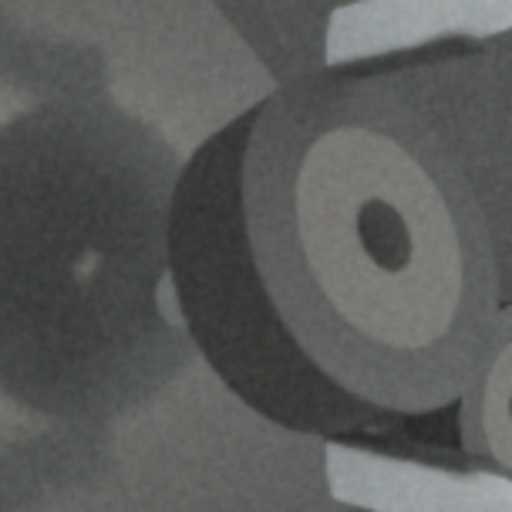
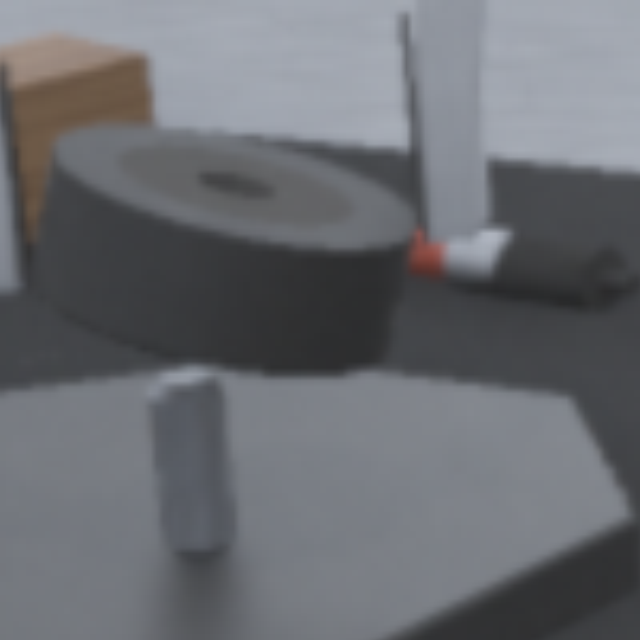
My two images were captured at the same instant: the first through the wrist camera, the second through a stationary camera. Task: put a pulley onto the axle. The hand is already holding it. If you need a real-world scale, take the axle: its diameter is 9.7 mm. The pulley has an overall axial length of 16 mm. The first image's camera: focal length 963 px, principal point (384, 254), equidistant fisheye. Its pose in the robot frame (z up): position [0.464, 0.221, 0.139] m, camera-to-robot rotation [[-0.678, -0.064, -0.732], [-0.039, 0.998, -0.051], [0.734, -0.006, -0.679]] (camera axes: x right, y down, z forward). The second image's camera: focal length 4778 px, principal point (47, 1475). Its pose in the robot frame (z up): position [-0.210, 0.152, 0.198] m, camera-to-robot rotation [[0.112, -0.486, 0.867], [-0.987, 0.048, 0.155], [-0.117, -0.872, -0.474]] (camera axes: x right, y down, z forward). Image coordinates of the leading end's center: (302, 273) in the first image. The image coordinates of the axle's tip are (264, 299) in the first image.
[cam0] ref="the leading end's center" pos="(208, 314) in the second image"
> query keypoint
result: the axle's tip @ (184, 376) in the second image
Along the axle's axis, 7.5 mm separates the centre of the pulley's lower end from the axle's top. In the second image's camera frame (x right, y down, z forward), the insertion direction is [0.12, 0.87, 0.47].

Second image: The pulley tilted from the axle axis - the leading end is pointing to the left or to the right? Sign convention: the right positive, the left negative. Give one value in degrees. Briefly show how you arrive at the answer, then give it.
Leading end at (208, 314)
10 mm back along its center line: (225, 235)
If it were straight, that would be at (200, 234)
The difference has a component of 25.1 px to the right
At about 8.17 px/mm, that's 25.1 / 8.17 = 3.1 mm
Its rear end leans asin(3.1 / 10) = 18° that way, so its leading end points to the left
Answer: -18

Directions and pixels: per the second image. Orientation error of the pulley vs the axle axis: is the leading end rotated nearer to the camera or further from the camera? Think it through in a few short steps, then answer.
If it were straight, the pulley would be seen about 75° from end-on
It's seen about 74° from end-on
Its rear end leans 75 - 74 = 1° nearer to the camera, so its leading end points further from the camera
Answer: further

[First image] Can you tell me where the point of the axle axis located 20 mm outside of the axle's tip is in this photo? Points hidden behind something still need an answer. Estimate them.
(364, 304)

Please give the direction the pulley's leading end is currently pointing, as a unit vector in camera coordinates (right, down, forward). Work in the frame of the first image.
[-0.71, 0.31, 0.64]

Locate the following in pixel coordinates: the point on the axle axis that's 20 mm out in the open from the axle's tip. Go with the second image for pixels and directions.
(167, 216)

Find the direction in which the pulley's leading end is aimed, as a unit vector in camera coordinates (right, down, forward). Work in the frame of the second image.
[-0.19, 0.85, 0.49]

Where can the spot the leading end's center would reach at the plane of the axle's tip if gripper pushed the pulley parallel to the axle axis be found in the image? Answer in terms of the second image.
(214, 374)

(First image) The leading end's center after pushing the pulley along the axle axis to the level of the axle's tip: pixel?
(267, 273)

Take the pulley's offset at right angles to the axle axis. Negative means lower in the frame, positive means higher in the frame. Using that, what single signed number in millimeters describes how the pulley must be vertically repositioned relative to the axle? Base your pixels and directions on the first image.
-3.8 mm

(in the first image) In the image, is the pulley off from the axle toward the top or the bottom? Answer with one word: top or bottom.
top
